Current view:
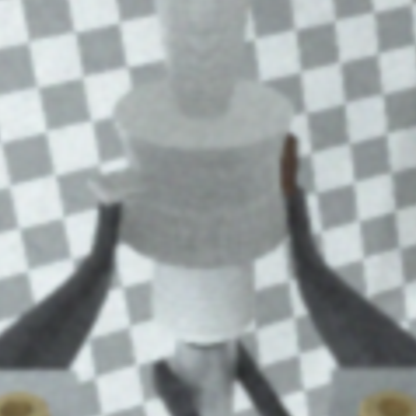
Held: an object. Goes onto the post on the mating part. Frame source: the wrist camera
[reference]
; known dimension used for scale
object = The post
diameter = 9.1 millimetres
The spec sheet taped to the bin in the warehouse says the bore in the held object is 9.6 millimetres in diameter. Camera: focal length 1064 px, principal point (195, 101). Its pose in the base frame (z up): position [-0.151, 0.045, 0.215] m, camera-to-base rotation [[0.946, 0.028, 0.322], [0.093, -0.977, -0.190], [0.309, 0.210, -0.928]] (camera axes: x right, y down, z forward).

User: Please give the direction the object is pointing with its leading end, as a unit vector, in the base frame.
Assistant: [0.16, -0.97, -0.18]
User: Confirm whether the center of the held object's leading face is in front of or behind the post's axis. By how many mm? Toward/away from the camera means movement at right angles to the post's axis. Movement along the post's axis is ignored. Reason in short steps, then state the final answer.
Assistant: Leading end at (203, 314), post at (204, 328)
Gap along the axis ≈ 2.6 mm
Pushed straight on, it lands at (203, 328)
Its miss has a component of 0.2 px away from the viewer
Scale that way ≈ 4.43 px/mm
Offset = 0.2 / 4.43 = 0.0 mm
Final answer: 0.0 mm
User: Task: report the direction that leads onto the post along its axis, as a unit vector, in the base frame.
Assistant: [0.18, -0.95, -0.24]
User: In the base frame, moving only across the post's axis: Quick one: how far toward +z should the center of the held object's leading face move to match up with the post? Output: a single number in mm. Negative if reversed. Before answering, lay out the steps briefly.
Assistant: Move to the right ≈ 0.2 mm, along [0.94, 0.10, 0.31]
Move away from the viewer ≈ -0.1 mm, along [0.28, 0.28, -0.92]
z: 0.2 × 0.31 + -0.1 × -0.92 = 0.2 mm
Final answer: 0.2
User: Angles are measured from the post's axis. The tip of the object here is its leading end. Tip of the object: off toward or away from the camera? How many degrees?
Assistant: Toward, 4°
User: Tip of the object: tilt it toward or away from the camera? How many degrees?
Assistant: Away, 4°
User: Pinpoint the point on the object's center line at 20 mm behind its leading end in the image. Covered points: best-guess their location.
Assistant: (203, 193)
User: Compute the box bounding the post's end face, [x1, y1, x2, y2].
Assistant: [174, 309, 235, 349]
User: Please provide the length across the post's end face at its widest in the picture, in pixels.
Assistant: 61
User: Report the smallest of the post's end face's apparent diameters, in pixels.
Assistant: 40
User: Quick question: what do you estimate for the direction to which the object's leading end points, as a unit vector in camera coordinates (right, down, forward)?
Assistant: [0.00, 0.92, 0.40]
